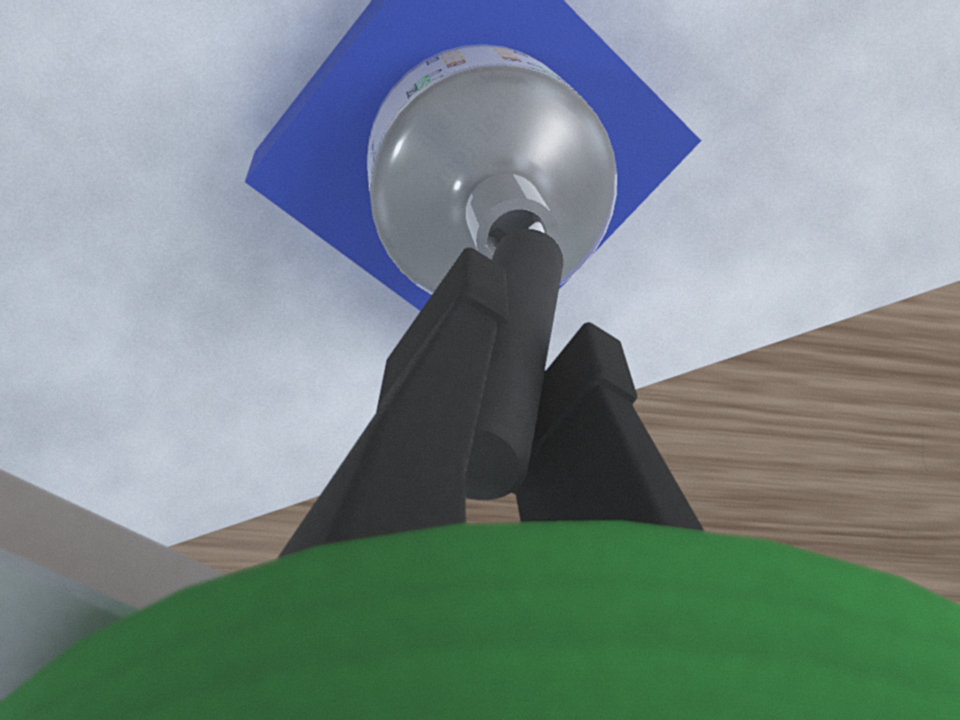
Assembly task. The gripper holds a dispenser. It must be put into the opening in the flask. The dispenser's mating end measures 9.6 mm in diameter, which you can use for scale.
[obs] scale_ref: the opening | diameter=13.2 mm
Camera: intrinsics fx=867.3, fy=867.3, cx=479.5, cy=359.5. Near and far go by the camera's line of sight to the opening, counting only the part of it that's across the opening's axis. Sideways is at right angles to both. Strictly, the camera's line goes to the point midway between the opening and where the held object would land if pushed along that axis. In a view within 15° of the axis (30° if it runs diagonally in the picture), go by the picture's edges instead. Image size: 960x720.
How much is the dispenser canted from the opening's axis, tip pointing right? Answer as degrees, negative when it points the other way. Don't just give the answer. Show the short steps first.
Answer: Tip at (537, 226)
50 mm back along its center line: (507, 342)
If it were straight, that would be at (597, 332)
The difference has a component of 84.9 px left
At about 6.2 px/mm, that's 84.9 / 6.2 = 13.7 mm
Its rear end leans asin(13.7 / 50) = 16° that way, so its tip points right
Answer: 16
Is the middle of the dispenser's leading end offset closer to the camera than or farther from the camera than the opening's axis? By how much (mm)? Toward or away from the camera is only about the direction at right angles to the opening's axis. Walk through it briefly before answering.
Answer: Tip at (537, 226), opening at (517, 238)
Gap along the axis ≈ 3.3 mm
Pushed straight in, it lands at (534, 221)
Its miss has a component of 7.2 px closer to the camera
Scale that way ≈ 4.3 px/mm
Offset = 7.2 / 4.3 = 1.7 mm
Answer: 1.7 mm closer
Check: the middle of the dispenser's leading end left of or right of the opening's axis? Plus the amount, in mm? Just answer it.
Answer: 4.9 mm right
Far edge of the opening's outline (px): (530, 262)
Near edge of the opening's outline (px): (503, 213)
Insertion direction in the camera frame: [-0.14, -0.47, 0.87]
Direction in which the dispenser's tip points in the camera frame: [0.15, -0.51, 0.85]
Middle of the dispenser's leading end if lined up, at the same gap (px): (520, 244)
